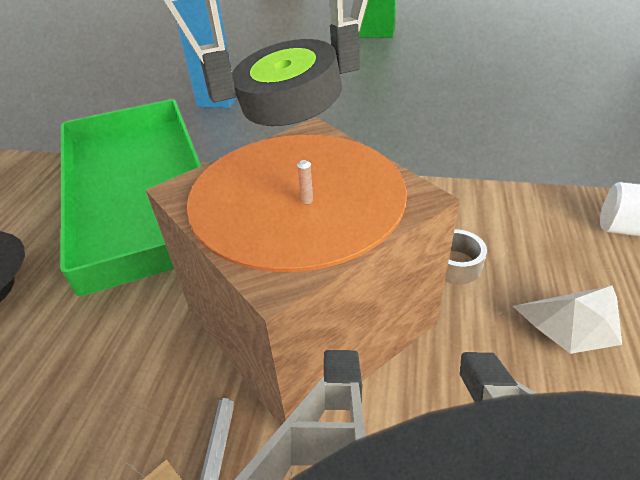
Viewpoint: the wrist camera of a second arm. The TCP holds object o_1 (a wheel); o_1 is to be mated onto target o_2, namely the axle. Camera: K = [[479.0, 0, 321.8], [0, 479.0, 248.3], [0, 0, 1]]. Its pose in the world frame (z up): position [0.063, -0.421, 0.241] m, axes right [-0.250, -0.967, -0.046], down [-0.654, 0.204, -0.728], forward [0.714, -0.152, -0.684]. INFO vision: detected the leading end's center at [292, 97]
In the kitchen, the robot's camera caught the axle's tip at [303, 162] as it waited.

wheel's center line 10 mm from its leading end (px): [285, 74]
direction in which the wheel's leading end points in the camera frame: [0.21, 0.67, 0.71]
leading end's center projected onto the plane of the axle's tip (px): [297, 152]
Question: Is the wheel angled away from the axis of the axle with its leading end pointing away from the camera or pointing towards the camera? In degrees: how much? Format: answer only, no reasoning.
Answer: away, 3°
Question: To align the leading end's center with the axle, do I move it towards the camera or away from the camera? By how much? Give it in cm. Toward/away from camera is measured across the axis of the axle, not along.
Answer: towards, 0.81 cm
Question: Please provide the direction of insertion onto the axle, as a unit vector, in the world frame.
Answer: [0.00, 0.00, -1.00]
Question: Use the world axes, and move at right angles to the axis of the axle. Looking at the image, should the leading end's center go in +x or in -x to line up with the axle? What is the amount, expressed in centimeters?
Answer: -x, 0.84 cm
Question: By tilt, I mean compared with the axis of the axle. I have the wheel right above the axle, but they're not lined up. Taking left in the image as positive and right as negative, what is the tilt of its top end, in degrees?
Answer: 10°
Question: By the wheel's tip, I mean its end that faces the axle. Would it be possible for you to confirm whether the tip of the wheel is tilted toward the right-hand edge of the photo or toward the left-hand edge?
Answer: It is tilted toward the right-hand edge.
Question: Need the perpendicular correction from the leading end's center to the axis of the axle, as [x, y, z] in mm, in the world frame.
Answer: [-8.4, -1.0, 0.0]
